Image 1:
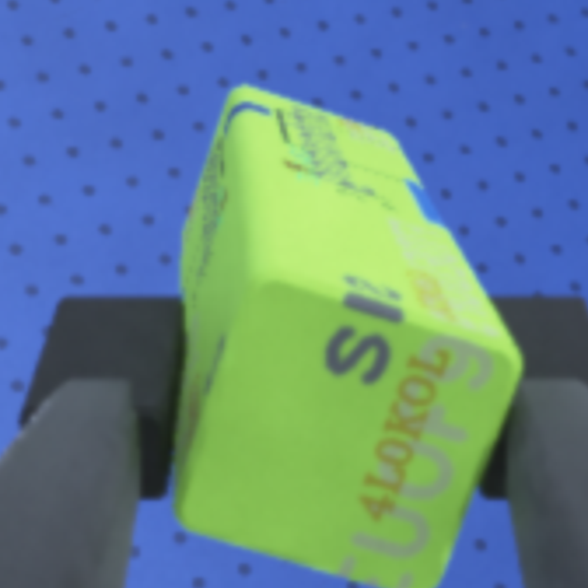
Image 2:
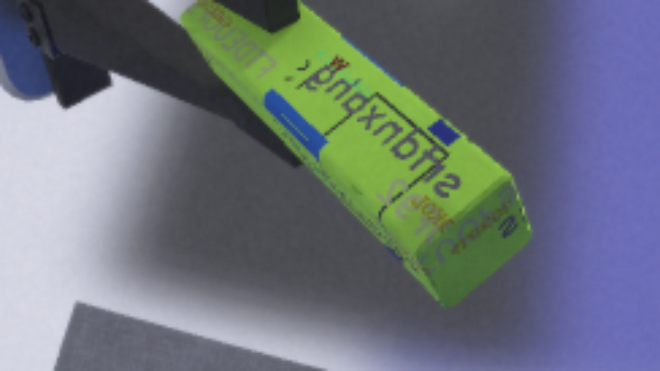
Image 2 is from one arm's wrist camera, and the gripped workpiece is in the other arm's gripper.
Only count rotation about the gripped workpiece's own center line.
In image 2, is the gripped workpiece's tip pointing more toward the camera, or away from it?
toward
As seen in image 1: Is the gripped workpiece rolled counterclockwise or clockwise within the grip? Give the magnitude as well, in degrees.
clockwise, 19°
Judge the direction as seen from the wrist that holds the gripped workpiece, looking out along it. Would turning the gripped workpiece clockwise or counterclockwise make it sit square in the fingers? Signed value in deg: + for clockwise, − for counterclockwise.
-19
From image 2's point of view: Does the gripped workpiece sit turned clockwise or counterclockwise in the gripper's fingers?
counterclockwise
